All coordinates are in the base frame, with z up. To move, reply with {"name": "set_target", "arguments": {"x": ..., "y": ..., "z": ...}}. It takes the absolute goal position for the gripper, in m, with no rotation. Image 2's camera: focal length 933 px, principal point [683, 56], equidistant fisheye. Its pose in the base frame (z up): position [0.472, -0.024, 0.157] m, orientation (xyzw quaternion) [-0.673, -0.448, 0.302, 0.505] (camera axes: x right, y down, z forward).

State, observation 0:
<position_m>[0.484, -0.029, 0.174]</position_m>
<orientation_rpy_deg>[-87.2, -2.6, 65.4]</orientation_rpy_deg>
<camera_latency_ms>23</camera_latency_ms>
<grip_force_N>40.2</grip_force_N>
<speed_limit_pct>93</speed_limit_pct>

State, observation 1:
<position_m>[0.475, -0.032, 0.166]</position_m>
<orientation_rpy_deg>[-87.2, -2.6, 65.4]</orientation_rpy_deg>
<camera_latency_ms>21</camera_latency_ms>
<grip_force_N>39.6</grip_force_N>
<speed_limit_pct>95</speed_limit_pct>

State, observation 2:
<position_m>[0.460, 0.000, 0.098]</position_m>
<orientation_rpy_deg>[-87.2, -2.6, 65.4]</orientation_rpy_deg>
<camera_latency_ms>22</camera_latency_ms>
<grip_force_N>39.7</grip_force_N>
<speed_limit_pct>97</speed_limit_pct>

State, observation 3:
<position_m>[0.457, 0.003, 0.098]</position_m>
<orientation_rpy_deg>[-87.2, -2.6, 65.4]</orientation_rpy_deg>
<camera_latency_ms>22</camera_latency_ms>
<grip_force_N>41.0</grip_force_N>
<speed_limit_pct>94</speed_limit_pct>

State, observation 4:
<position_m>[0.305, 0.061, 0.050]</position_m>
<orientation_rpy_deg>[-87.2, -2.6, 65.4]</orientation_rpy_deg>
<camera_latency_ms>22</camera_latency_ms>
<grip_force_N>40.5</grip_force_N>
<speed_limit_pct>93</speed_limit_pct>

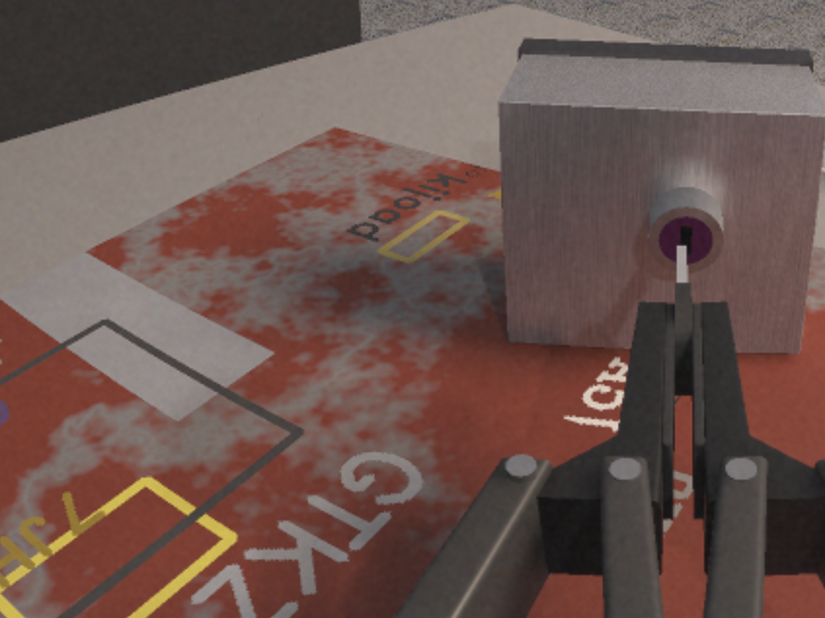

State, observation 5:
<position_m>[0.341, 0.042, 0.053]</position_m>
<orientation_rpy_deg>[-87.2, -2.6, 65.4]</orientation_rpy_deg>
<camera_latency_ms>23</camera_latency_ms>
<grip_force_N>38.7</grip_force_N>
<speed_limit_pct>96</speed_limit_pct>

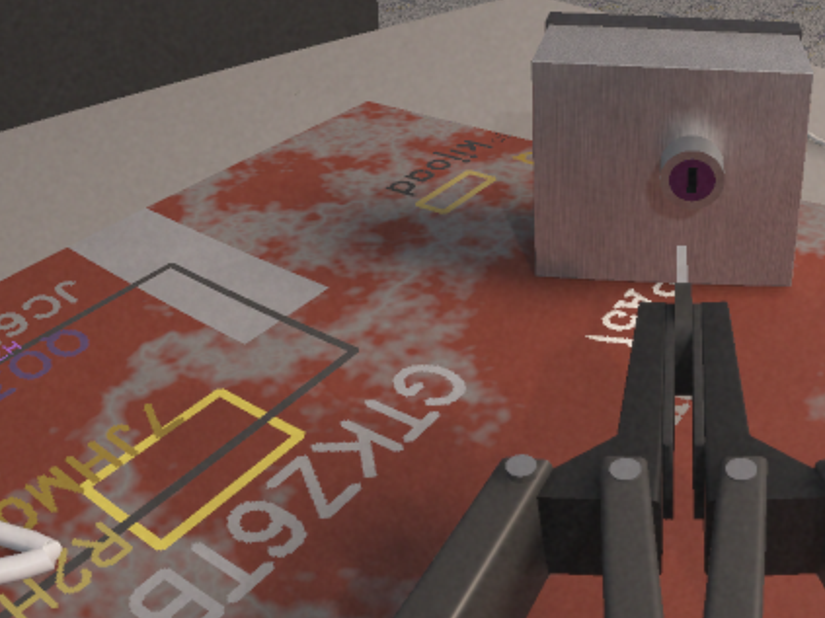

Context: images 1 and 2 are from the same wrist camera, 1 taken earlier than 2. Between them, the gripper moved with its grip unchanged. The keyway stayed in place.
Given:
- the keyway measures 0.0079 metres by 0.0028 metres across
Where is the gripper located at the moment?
[0.341, 0.042, 0.053]
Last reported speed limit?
96%
